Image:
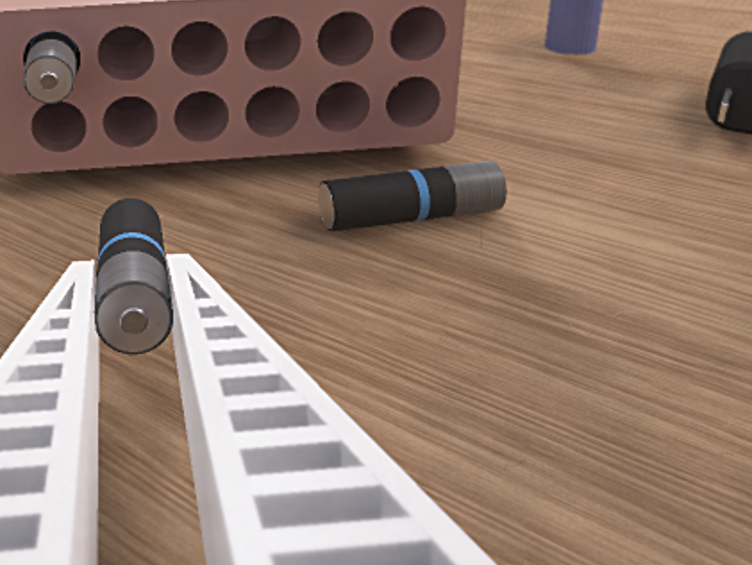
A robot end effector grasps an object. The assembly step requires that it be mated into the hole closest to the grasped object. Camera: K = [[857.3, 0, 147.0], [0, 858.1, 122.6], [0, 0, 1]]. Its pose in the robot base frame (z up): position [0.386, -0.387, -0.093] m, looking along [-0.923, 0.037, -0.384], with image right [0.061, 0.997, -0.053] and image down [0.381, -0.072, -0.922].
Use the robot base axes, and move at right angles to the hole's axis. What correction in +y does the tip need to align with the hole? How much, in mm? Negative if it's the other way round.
2.4

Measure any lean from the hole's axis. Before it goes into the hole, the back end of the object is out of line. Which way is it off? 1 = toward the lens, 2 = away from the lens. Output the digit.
1

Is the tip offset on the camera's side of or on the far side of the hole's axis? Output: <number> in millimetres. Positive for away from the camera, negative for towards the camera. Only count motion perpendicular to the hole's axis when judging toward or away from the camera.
-0.7

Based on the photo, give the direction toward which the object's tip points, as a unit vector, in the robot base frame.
[-0.98, 0.02, -0.18]

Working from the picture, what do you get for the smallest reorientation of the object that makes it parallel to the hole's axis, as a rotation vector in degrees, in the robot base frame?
[0, 10, 1]

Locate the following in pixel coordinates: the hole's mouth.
(130, 122)

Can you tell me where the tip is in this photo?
(130, 226)

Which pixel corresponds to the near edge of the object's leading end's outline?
(128, 197)

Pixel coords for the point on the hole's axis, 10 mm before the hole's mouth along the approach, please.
(131, 134)

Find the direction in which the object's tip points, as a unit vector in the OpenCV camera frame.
[-0.03, -0.21, 0.98]

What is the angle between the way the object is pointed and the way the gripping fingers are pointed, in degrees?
1°

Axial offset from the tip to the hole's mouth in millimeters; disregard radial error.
65.9 mm

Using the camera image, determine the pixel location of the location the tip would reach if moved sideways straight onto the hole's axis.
(140, 228)

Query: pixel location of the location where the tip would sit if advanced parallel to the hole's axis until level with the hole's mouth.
(122, 120)

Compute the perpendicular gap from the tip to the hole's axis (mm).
2.5 mm
